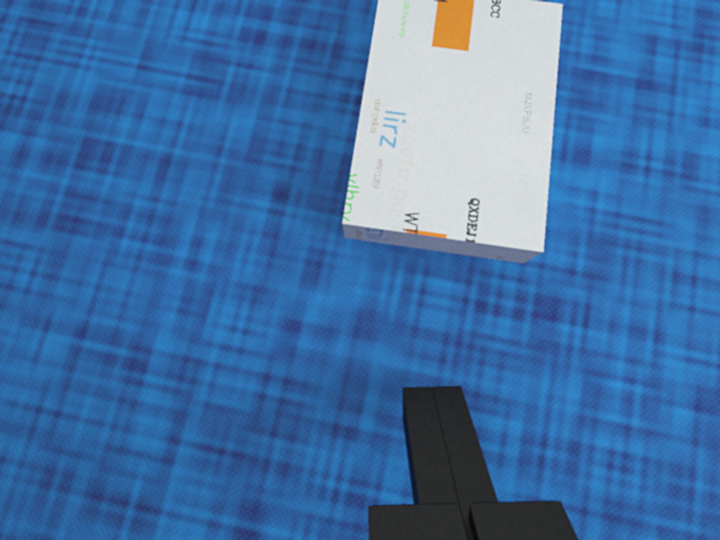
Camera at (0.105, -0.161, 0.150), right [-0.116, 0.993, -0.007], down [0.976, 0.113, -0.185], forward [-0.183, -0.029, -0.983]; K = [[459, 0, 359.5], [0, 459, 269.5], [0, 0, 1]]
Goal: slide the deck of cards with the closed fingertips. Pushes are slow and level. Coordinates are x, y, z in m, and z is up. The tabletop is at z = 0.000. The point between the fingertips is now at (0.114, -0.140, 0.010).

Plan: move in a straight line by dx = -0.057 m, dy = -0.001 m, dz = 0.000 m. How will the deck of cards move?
It slides along with almost no turn.
